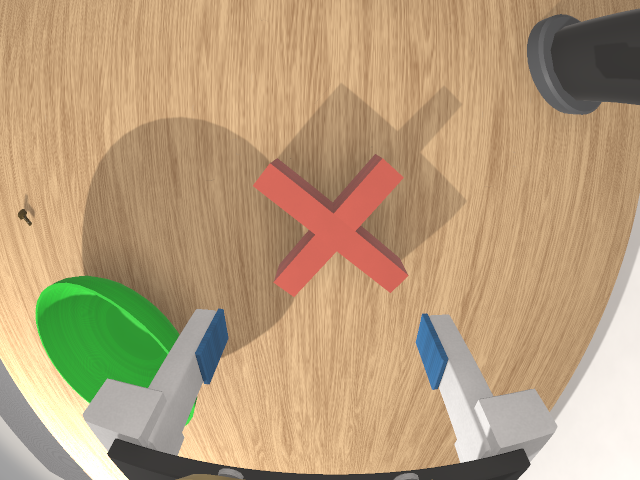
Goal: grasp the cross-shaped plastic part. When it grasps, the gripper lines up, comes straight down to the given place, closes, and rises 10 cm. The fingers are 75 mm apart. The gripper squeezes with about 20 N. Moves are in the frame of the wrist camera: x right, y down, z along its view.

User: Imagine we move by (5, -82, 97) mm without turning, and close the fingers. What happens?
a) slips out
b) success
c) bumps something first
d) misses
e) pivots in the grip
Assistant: c

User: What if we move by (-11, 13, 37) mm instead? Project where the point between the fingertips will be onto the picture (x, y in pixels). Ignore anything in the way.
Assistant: (299, 332)

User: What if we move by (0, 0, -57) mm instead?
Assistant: (324, 404)
